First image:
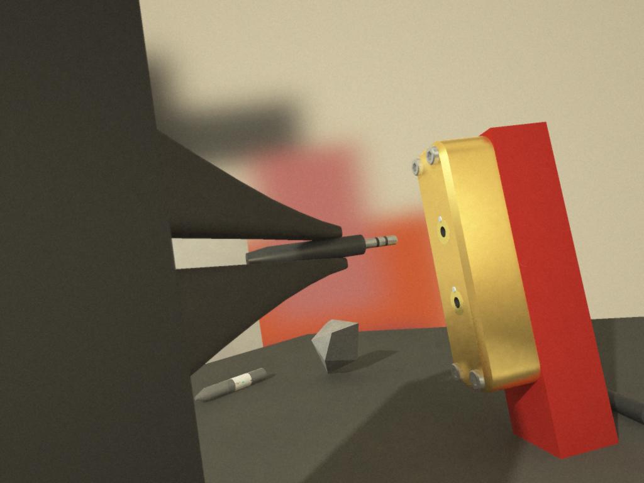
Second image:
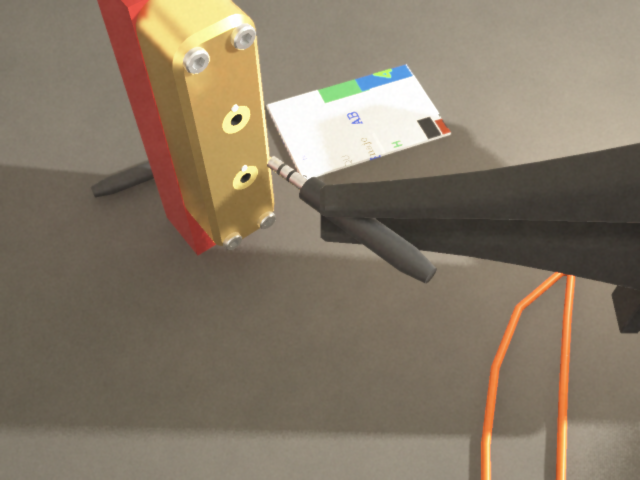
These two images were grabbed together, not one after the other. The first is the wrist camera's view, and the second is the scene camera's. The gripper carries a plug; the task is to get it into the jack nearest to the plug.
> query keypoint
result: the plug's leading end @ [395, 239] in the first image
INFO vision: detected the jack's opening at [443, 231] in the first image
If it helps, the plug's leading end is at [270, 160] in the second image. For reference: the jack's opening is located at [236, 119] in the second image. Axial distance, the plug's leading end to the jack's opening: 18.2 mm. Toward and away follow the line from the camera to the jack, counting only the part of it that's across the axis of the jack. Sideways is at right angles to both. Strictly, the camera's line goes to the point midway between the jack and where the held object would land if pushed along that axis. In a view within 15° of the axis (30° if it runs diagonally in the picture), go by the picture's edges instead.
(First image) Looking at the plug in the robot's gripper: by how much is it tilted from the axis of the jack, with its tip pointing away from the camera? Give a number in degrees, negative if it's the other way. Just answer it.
10
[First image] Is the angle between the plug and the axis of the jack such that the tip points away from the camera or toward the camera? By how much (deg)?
away, 10 degrees
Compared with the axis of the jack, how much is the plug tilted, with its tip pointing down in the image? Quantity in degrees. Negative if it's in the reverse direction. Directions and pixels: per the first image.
1
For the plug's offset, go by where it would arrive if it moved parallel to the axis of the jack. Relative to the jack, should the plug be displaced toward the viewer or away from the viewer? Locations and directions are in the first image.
Toward the viewer
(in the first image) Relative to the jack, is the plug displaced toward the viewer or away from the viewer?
Away from the viewer
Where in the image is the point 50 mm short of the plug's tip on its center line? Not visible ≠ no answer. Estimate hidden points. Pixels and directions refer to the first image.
[261, 258]
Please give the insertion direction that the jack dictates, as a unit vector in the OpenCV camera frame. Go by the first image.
[0.97, -0.15, 0.18]
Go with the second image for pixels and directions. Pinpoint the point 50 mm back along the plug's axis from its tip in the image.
[415, 265]
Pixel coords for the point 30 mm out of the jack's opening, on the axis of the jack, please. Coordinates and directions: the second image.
[299, 185]
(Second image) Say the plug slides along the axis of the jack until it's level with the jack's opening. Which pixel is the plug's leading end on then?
[232, 121]
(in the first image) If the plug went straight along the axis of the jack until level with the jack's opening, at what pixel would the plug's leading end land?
[441, 232]
